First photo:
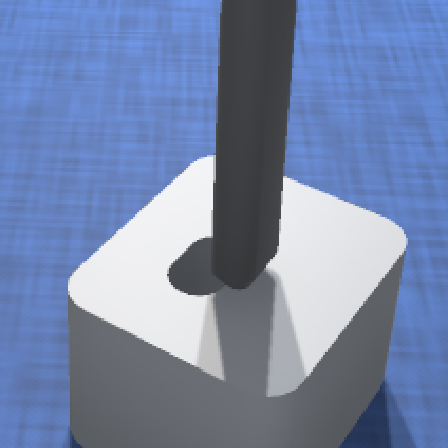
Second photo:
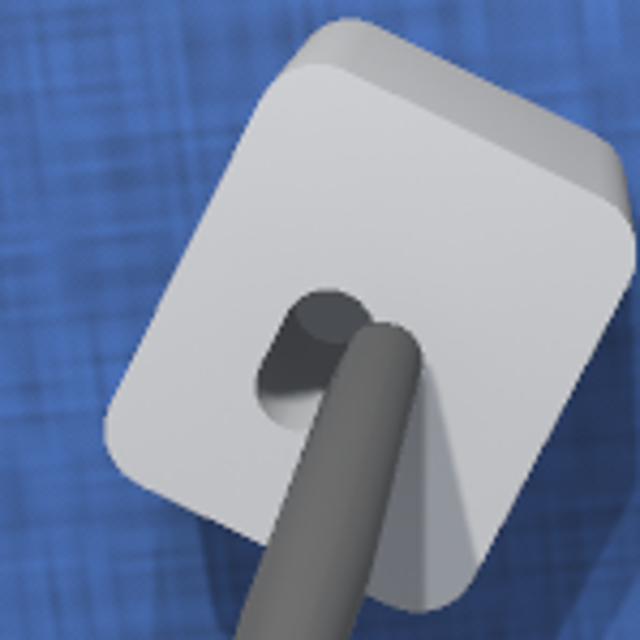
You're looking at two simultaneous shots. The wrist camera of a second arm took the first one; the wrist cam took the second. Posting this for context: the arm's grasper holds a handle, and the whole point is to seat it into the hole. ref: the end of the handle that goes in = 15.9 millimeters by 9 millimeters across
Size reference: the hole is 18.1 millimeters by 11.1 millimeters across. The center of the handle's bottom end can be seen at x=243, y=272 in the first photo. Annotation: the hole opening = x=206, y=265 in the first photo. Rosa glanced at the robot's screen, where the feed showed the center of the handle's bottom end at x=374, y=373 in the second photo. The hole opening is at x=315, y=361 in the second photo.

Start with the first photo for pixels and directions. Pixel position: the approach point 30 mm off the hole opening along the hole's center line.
x=214, y=134
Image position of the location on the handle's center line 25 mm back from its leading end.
x=249, y=167
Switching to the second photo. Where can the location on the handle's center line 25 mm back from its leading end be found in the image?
x=349, y=455
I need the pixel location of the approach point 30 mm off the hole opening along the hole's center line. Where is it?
x=280, y=451
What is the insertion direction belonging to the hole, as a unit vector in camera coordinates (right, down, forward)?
[0.01, -0.14, 0.99]
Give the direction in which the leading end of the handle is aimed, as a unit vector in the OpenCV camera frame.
[0.03, -0.17, 0.98]
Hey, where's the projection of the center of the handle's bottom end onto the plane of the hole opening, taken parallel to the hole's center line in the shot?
x=375, y=372
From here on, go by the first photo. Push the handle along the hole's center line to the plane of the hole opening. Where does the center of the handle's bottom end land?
x=243, y=273
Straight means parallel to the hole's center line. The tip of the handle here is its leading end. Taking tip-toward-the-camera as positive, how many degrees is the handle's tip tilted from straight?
-2 degrees
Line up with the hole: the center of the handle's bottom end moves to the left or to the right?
Left
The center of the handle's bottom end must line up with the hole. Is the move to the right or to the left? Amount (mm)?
7.0 mm left
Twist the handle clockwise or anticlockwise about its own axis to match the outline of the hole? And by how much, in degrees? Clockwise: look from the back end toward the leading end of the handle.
1° clockwise
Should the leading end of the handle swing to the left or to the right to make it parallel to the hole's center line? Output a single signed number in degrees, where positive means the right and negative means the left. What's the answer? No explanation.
-1
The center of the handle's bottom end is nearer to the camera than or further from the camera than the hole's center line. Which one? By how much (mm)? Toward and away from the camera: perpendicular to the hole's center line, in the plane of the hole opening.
1.5 mm nearer
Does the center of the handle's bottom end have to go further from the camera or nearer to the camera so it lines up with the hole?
Further
